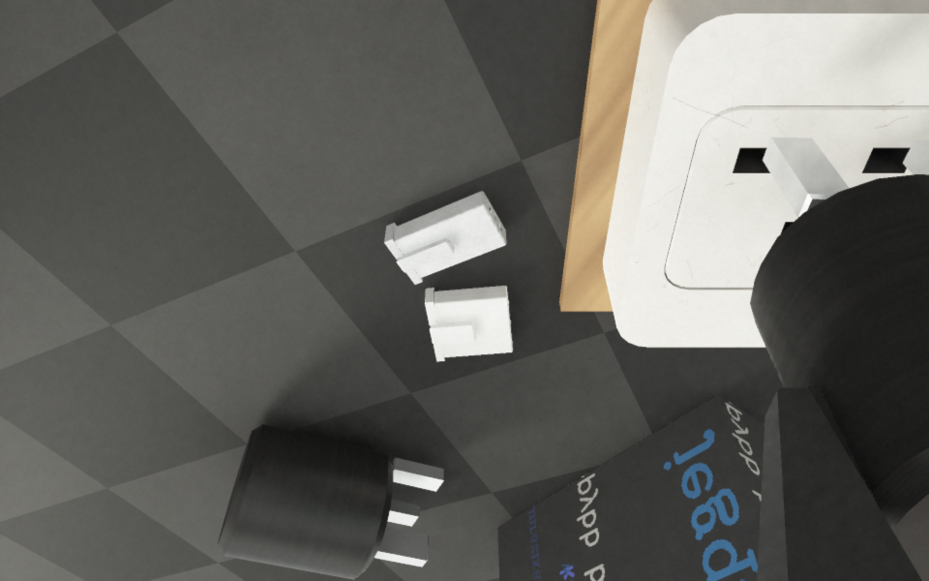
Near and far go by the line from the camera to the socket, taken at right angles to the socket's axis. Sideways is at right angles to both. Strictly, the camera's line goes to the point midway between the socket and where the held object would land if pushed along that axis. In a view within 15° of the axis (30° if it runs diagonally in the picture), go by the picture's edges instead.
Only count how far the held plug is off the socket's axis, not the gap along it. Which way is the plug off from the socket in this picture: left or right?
right
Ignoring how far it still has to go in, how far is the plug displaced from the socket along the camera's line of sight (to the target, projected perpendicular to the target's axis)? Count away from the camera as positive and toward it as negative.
-4.4 mm
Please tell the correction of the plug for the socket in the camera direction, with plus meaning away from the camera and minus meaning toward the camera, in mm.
+4.4 mm
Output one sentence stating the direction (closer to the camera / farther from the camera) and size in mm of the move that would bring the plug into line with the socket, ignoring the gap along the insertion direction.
Move it 4.4 mm farther from the camera.
